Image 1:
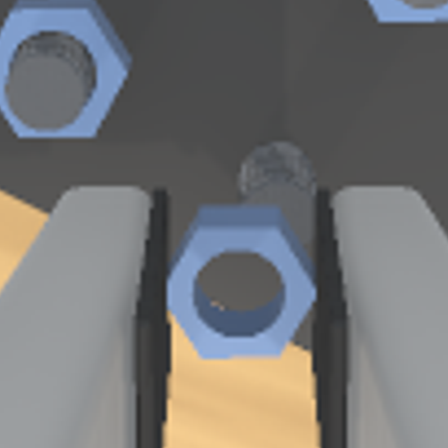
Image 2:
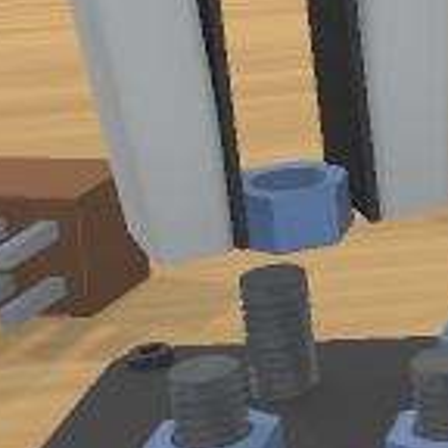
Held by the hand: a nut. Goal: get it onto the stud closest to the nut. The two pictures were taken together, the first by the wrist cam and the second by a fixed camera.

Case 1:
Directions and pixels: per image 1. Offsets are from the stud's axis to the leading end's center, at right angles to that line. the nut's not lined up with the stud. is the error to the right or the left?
to the left
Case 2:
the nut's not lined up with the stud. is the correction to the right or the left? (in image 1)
to the right
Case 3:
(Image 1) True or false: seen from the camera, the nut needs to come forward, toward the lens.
True
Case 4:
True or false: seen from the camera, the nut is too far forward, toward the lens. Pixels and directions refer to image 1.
False
